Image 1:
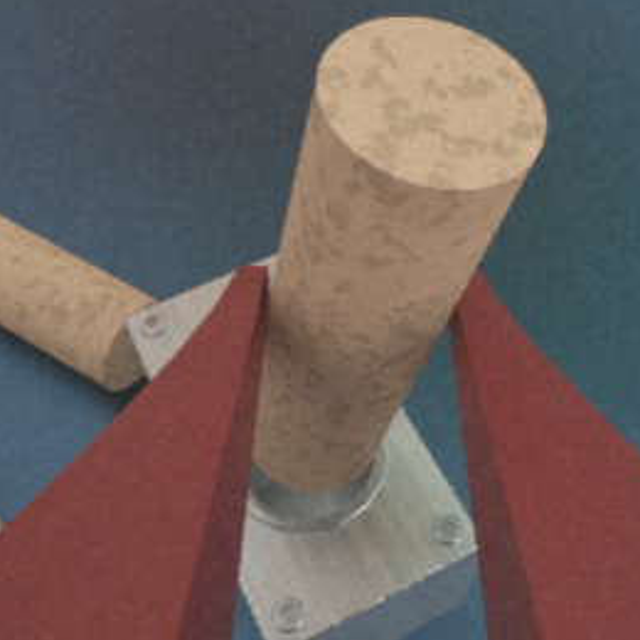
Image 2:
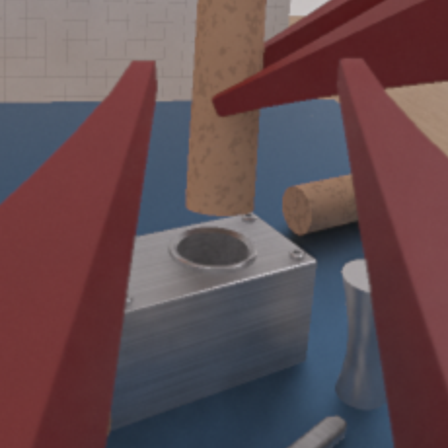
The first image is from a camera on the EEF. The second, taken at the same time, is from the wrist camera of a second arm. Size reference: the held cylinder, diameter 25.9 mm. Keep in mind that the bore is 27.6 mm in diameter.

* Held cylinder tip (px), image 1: [311, 425]
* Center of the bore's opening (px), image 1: [306, 449]
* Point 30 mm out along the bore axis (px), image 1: [298, 381]
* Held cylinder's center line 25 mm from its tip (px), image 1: [334, 363]
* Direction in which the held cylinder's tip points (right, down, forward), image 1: [-0.19, 0.56, 0.81]
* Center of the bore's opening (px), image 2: [213, 245]
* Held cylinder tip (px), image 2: [219, 207]
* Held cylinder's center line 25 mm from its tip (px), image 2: [223, 141]
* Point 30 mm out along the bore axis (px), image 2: [218, 171]
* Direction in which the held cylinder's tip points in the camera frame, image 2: [-0.06, 1.00, 0.03]
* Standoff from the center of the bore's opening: 15.0 mm
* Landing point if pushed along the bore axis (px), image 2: [217, 243]
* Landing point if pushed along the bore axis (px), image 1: [315, 457]

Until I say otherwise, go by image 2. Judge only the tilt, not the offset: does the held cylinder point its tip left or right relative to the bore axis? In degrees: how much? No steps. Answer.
1° right

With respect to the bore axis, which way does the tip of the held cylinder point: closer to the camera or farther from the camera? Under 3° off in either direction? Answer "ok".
Closer

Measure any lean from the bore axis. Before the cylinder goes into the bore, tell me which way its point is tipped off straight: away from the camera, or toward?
Toward

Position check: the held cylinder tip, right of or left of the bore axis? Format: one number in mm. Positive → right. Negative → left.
+1.4

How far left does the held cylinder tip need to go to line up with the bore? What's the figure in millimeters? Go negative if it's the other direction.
+1.4

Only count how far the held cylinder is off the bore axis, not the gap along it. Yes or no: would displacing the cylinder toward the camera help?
Yes
